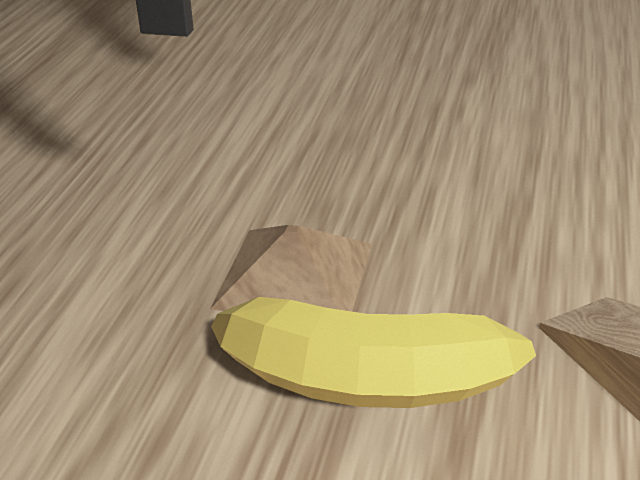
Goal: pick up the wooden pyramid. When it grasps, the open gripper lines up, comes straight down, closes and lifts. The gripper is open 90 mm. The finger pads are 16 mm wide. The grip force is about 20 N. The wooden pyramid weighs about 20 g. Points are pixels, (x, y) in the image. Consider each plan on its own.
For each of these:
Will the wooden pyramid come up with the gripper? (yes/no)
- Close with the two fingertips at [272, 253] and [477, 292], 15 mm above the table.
no
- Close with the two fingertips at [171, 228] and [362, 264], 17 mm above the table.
no
